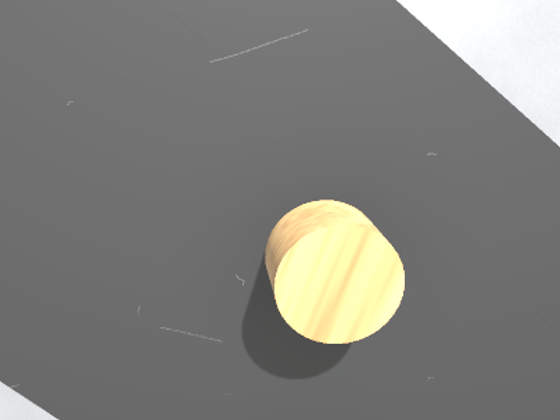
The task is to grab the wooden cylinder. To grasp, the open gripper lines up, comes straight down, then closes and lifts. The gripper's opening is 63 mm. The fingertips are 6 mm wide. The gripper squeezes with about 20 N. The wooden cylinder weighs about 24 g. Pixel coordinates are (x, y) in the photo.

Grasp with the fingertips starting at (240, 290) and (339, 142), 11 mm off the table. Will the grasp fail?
Yes
